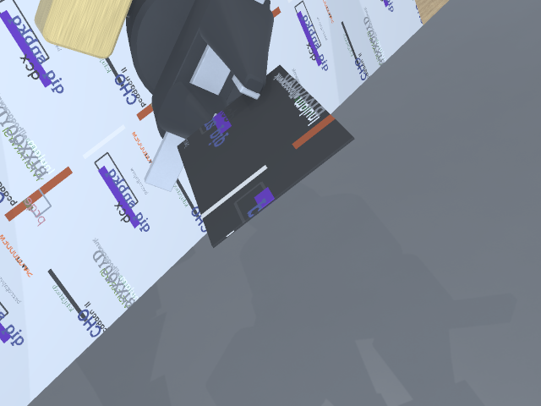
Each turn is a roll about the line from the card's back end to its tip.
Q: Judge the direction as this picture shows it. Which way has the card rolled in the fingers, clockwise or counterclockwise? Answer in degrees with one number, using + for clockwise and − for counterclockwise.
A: +27
